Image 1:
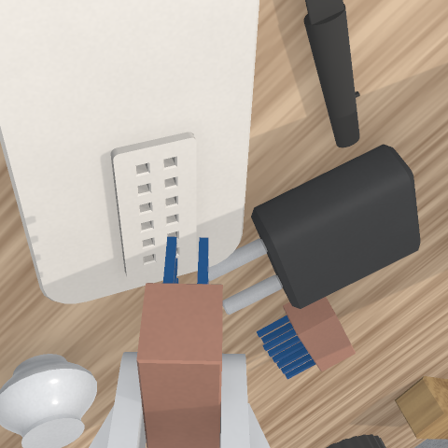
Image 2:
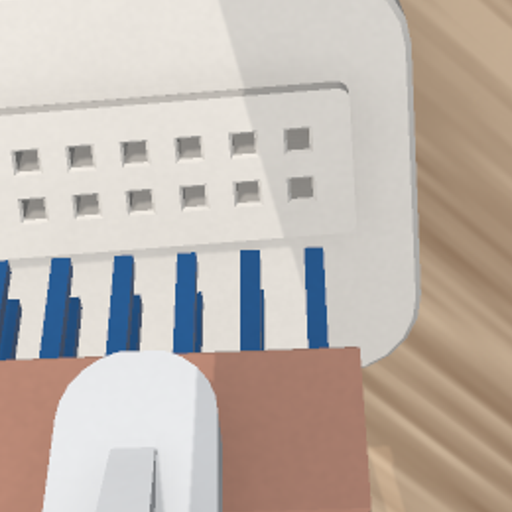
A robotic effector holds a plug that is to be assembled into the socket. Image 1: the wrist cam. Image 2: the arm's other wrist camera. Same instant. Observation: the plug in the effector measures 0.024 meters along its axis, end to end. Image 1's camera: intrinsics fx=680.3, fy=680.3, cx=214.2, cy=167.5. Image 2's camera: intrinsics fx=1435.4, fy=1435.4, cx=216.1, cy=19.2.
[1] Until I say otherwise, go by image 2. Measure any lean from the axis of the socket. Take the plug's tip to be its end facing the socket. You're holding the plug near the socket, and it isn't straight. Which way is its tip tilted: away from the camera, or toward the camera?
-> toward

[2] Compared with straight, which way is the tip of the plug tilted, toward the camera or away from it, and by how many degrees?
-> Toward the camera, 21.1°

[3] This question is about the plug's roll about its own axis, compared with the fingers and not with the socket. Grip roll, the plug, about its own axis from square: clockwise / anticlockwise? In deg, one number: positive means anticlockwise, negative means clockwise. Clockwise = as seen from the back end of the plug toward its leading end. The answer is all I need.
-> 0.0
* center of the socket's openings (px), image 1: [159, 214]
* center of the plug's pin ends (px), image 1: [189, 290]
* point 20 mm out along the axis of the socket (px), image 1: [192, 297]
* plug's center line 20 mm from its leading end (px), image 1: [183, 396]
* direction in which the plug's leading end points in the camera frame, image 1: [0.02, -0.66, 0.75]
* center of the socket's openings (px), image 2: [164, 176]
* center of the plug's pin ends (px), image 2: [159, 279]
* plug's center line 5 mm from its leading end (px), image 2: [156, 330]
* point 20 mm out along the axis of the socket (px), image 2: [158, 288]
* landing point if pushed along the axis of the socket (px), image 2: [165, 177]
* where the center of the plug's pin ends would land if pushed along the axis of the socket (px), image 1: [158, 214]

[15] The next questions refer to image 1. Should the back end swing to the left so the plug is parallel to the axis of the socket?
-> no

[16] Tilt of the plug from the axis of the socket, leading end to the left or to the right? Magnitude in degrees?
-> right, 19.6 deg

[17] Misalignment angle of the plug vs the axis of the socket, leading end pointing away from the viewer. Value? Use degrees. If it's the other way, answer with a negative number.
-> +7.8

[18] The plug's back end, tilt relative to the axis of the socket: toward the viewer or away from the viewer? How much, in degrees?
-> toward, 7.8 deg
